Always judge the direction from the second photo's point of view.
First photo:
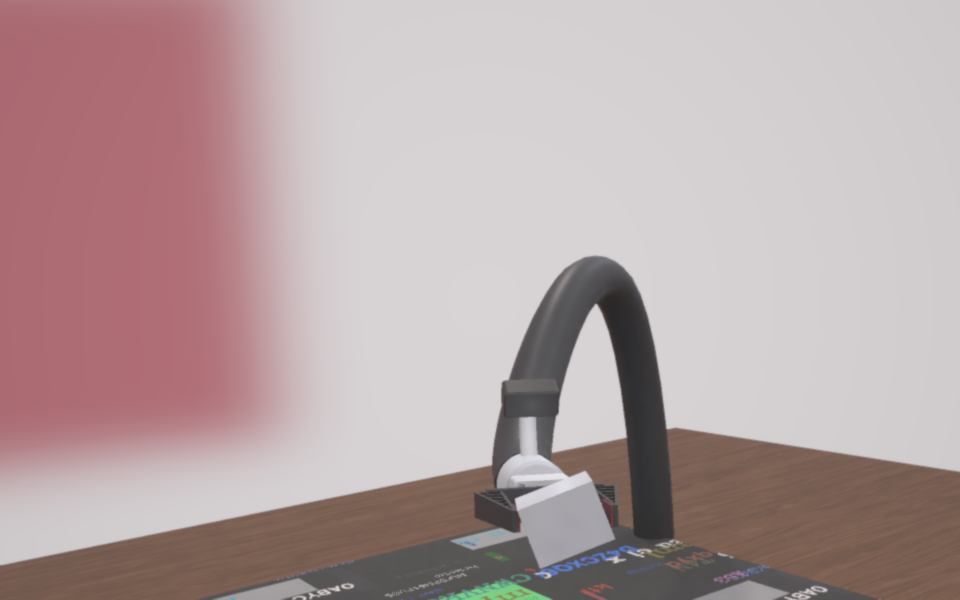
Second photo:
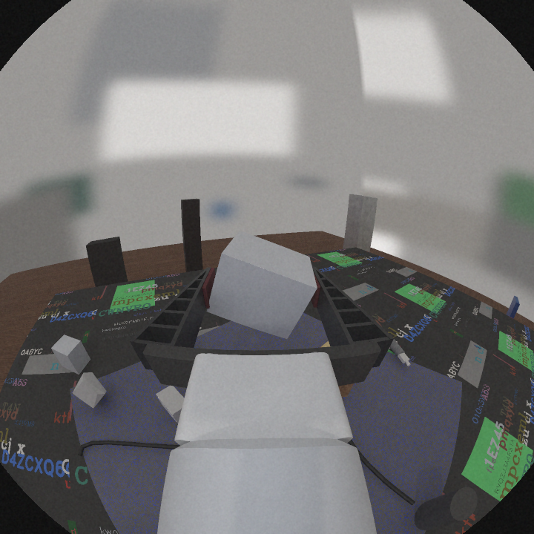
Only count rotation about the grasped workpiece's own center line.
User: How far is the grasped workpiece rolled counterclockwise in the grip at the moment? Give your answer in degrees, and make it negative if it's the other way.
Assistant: -19.6
